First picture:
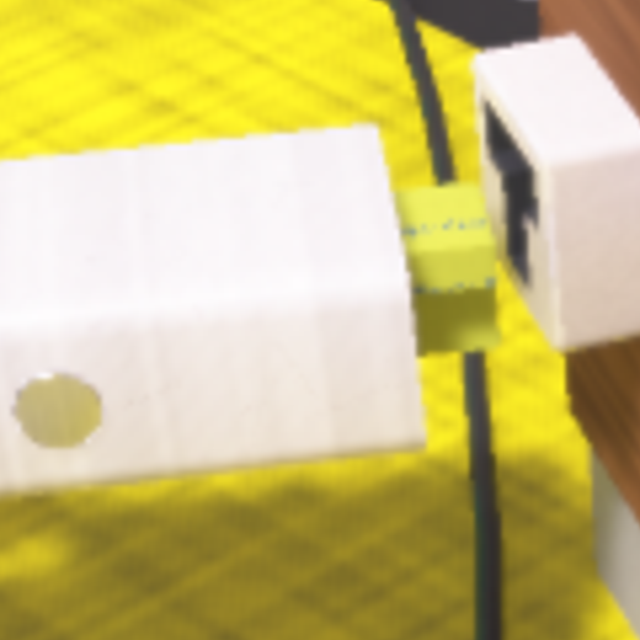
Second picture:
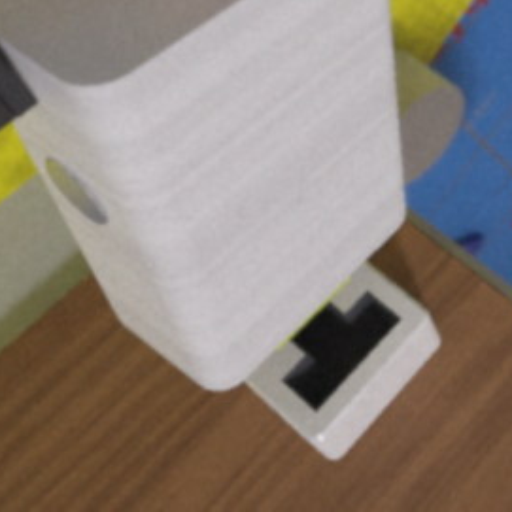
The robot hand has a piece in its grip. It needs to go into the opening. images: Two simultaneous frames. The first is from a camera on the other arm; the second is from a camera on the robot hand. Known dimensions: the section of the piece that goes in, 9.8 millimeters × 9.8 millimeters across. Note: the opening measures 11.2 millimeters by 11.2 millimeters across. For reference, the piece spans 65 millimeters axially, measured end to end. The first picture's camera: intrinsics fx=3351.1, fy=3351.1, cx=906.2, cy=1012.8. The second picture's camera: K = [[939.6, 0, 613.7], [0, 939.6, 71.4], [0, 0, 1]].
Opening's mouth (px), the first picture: (514, 204)
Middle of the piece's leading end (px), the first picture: (493, 275)
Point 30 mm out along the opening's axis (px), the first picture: (95, 291)
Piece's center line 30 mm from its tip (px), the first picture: (69, 320)
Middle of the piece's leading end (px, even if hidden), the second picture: (279, 290)
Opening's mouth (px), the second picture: (319, 329)
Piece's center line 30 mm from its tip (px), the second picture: (224, 94)
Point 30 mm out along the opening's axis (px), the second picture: (215, 195)
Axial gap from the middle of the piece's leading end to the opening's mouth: 1.9 mm
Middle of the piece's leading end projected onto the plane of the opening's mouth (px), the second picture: (284, 297)
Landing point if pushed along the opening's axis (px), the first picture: (518, 269)

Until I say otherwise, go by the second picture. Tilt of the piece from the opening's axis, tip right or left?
Left

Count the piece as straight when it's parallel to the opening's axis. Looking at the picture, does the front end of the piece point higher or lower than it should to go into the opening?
lower

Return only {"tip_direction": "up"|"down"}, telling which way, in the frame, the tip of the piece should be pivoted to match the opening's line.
{"tip_direction": "up"}

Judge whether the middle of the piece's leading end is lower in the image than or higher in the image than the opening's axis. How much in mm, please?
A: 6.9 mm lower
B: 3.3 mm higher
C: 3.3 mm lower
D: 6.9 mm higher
B

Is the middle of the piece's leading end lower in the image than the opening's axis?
No

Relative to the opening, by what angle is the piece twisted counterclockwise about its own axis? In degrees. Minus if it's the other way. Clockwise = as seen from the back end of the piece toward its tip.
4

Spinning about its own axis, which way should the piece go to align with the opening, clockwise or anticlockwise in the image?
It should go clockwise.

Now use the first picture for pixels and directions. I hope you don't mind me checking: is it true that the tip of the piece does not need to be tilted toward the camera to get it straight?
Yes

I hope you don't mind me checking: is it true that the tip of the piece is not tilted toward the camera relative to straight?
No
